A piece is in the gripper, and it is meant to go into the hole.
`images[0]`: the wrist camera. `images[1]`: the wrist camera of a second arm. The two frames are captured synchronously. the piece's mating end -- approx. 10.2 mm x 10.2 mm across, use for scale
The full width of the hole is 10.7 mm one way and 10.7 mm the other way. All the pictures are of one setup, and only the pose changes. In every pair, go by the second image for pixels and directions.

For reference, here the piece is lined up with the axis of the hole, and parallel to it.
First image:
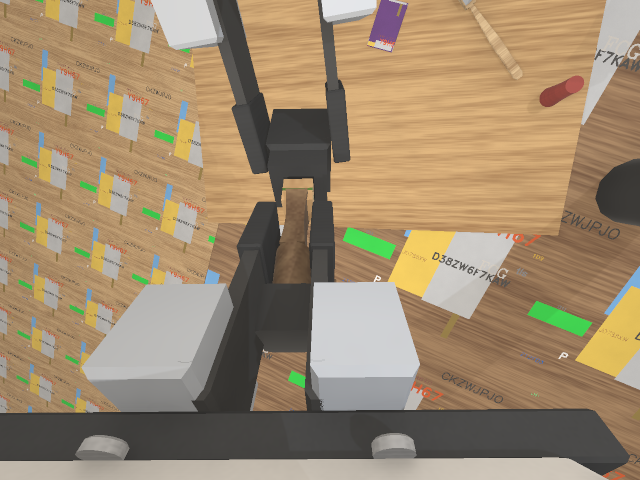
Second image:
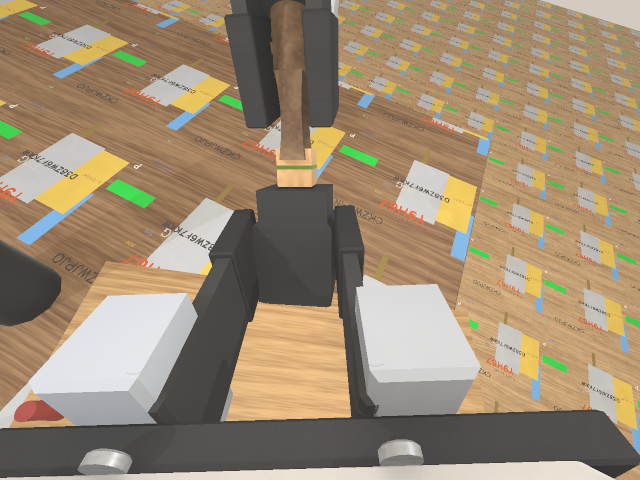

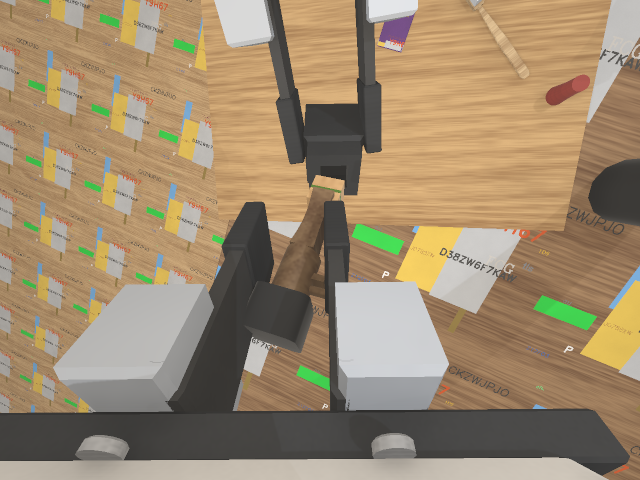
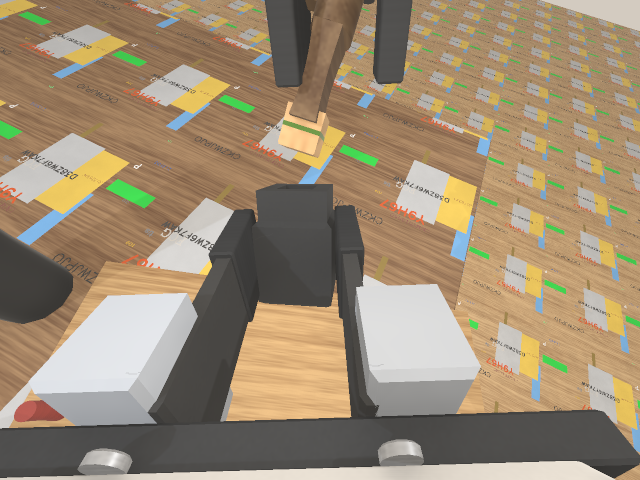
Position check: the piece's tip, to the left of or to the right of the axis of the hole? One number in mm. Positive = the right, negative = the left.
+0.7
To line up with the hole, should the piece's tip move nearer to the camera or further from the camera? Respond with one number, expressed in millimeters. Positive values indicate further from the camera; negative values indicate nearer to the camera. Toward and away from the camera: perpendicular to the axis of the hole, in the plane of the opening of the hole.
+4.2
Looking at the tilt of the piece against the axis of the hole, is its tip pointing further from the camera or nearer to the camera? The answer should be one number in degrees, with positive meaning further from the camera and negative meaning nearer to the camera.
-1.2
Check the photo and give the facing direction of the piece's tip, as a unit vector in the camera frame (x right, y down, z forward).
[-0.30, 0.92, 0.25]

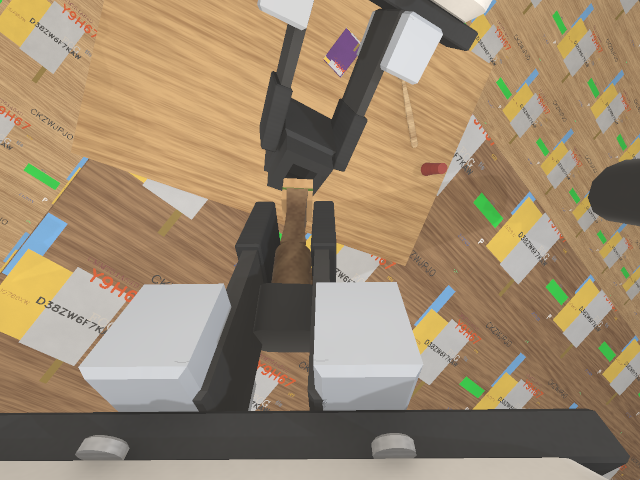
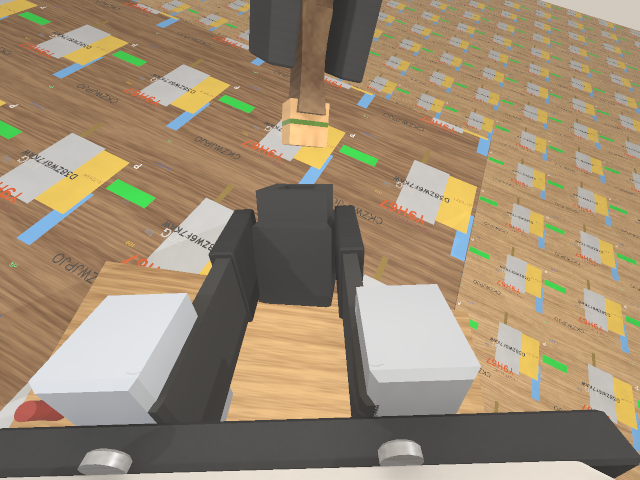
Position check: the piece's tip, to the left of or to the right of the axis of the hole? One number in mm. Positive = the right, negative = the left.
+1.8
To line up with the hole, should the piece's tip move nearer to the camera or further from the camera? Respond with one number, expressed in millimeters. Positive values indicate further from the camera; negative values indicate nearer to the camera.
+5.1
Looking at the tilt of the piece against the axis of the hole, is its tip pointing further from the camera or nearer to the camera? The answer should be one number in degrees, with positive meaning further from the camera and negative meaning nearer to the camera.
+0.9
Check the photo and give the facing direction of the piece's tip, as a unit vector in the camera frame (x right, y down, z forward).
[-0.07, 0.94, 0.32]
